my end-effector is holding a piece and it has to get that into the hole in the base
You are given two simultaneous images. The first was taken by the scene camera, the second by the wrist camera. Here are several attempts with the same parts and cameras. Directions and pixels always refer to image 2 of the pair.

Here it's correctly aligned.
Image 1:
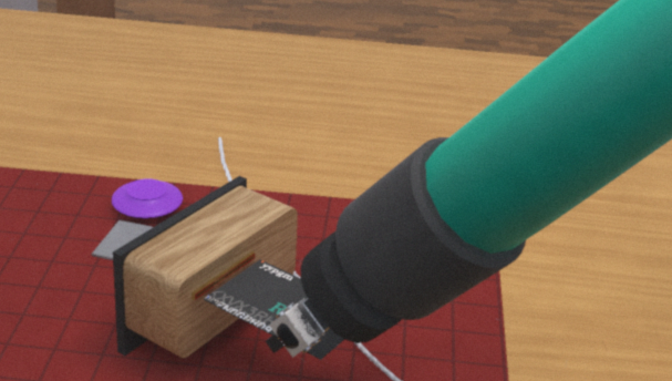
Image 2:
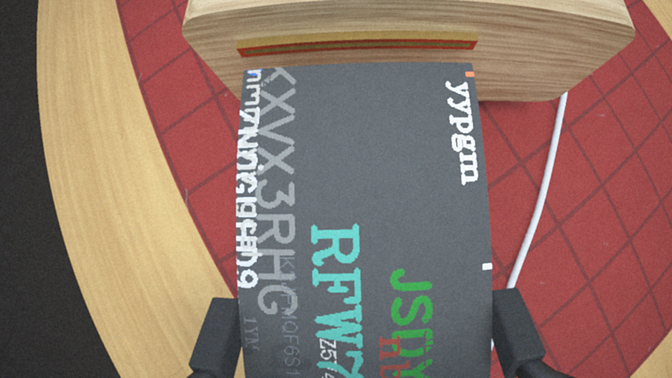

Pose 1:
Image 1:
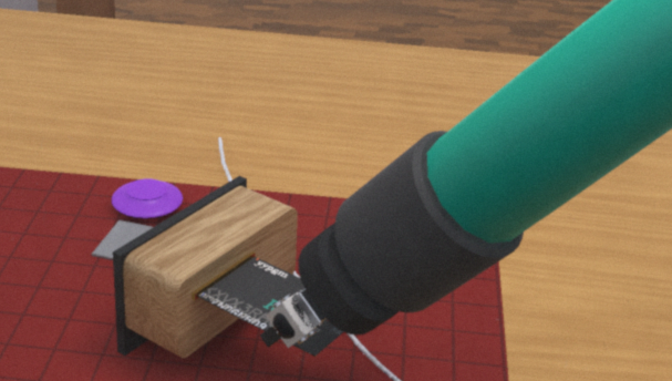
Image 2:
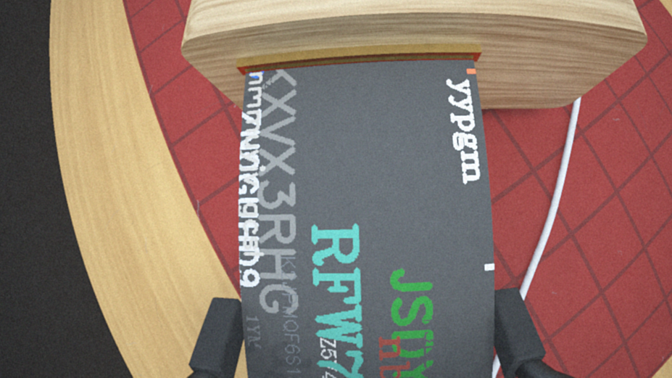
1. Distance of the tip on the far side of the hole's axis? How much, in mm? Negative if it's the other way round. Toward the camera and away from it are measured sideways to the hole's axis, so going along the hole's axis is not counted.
-0.1

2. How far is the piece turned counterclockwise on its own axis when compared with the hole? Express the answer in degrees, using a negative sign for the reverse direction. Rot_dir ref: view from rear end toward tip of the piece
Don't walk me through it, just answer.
0

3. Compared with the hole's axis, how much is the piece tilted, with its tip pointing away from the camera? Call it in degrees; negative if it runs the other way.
0

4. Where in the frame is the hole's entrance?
[357, 60]

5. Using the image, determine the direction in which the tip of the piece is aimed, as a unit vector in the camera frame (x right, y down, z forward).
[-0.03, -0.98, 0.18]

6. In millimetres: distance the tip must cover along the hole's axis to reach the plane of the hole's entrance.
0.9 mm

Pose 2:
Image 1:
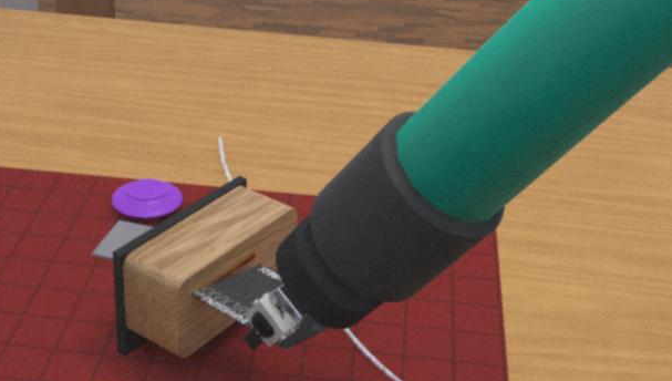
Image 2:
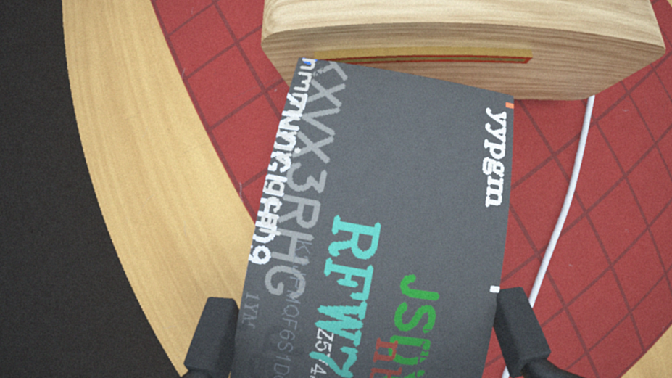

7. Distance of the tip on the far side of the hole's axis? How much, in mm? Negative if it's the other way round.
-4.6

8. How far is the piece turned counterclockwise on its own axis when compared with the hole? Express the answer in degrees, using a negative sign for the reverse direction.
-2

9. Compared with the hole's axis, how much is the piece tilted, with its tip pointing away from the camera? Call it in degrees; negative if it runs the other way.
+10

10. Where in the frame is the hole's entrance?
[427, 58]

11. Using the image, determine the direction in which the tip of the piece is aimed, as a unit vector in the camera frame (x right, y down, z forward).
[0.17, -0.95, 0.25]

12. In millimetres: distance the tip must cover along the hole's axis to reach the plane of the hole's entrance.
5.8 mm
